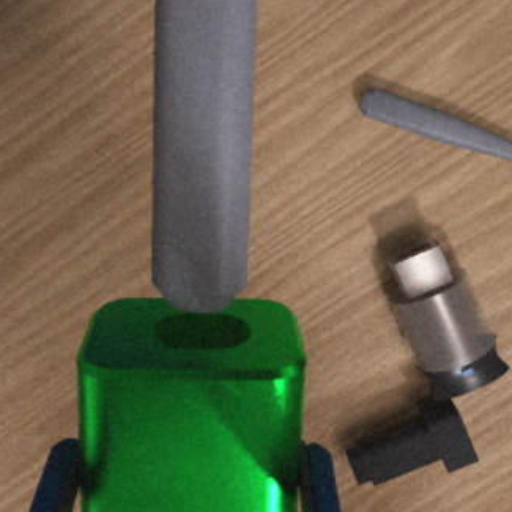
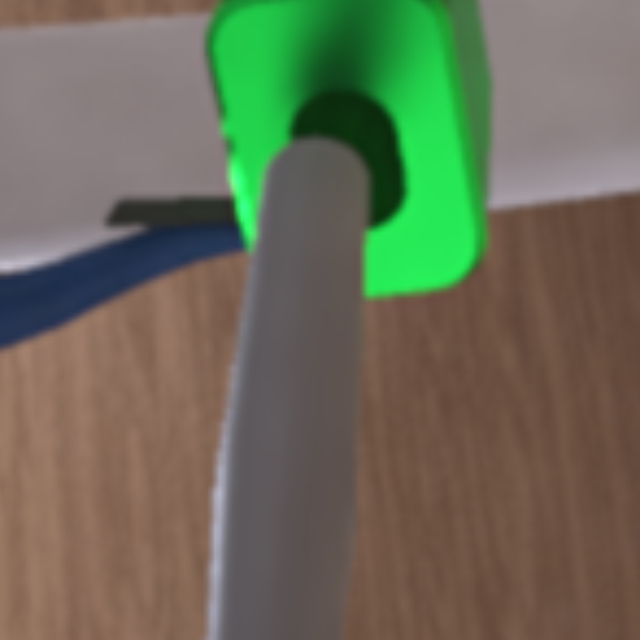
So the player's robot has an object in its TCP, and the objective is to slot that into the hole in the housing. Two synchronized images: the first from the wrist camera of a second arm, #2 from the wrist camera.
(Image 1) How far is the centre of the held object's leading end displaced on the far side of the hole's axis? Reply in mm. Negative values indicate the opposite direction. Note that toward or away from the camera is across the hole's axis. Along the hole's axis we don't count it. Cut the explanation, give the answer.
-2.6

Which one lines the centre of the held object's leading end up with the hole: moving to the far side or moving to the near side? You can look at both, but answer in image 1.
Far side

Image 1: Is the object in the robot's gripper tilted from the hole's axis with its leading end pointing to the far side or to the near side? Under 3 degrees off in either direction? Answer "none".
Near side

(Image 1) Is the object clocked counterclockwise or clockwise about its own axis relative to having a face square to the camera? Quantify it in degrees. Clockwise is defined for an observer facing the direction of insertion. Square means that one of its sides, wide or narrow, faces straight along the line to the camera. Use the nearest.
12 degrees clockwise

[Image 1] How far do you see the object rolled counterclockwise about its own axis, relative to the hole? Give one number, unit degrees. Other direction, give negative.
-12

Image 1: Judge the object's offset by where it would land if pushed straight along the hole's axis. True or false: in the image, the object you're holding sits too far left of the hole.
True

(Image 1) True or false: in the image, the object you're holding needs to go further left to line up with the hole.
False
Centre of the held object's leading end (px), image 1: x=198, y=303
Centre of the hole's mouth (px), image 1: x=201, y=330
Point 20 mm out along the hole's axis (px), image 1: x=203, y=221
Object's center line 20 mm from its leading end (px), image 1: x=201, y=187
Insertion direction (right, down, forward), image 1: [-0.03, 0.97, 0.22]
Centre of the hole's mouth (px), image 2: x=348, y=162
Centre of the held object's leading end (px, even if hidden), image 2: x=316, y=190
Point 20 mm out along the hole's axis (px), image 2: x=328, y=264
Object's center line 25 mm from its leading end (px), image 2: x=303, y=330
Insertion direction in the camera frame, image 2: [0.03, -0.34, 0.94]
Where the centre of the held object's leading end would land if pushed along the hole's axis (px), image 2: x=323, y=159
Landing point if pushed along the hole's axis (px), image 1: x=197, y=338
